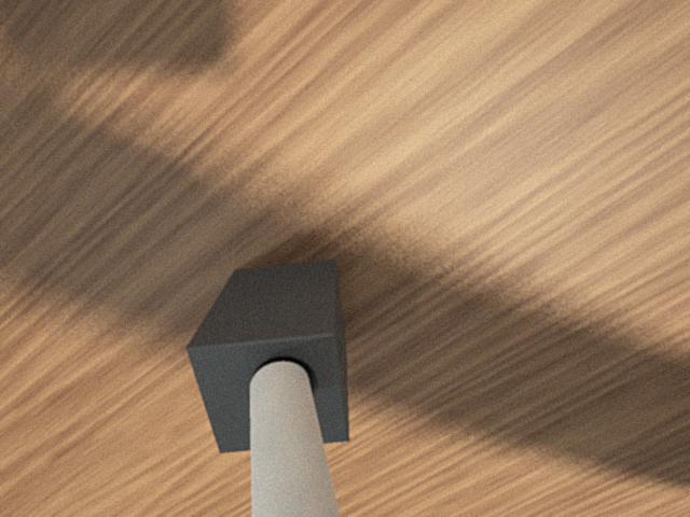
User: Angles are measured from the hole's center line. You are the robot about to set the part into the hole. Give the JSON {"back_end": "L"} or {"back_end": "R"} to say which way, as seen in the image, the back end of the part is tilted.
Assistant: {"back_end": "R"}
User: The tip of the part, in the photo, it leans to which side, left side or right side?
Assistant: left
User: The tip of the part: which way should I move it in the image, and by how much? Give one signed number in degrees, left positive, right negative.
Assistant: -12°
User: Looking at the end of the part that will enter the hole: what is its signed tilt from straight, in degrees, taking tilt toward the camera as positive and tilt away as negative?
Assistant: -3°
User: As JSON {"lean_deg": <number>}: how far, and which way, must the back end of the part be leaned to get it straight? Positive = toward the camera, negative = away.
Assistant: {"lean_deg": -3}
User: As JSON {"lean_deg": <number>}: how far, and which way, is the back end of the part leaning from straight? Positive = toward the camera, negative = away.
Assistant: {"lean_deg": 3}
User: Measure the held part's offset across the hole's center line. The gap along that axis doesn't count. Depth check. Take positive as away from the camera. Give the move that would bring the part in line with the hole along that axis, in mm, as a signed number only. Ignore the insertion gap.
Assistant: +2.1
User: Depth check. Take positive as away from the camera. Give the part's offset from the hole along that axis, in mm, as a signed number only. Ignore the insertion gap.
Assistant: -2.1
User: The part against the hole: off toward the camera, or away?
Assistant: toward the camera
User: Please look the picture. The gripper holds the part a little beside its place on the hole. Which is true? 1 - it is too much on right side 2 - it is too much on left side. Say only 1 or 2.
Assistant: 2
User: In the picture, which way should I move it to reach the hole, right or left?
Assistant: right
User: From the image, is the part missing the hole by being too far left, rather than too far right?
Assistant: Yes
